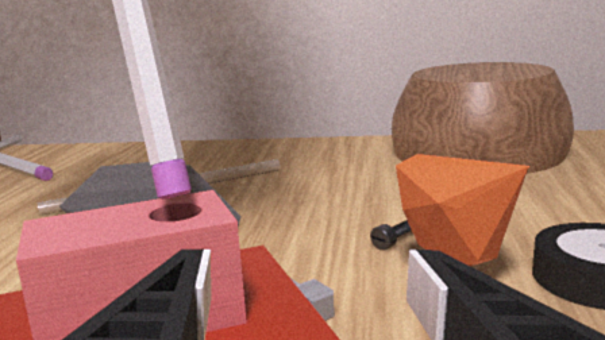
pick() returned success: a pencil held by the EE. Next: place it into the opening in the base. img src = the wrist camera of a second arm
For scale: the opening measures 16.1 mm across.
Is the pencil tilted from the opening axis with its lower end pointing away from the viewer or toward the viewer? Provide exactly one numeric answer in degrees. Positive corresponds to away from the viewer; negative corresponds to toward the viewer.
-19
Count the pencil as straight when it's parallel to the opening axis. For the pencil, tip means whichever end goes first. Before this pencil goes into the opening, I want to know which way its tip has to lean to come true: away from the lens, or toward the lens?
Away from the lens
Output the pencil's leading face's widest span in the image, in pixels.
28 px
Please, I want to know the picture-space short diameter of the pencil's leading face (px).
0 px
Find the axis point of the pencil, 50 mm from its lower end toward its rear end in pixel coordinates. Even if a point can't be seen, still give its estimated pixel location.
(137, 32)
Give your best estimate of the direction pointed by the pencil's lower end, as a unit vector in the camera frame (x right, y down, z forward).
[0.22, 0.97, 0.00]
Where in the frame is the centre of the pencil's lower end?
(175, 196)
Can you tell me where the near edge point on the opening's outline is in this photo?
(176, 221)
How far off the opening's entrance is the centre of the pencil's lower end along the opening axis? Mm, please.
5 mm
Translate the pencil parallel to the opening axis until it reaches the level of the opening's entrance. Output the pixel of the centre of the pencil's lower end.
(177, 213)
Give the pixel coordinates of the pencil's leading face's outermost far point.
(175, 196)
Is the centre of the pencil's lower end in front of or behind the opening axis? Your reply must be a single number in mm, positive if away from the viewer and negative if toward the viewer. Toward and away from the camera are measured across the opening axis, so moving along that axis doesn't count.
-2
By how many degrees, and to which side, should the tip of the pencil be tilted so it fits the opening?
6° to the left
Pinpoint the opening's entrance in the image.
(175, 211)
